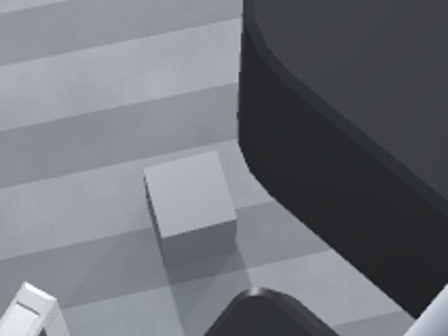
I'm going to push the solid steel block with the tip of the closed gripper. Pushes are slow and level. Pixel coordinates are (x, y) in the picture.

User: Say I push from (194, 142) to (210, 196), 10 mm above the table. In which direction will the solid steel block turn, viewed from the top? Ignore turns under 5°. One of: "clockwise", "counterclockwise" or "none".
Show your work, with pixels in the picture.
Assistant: In the picture, it goes mostly down.
The center of mass is at (190, 210). Projected to the push's height, it's at (190, 217).
The push's line passes right of the center of mass.
Pushing down, right of the center of mass, turns it clockwise.
Answer: clockwise
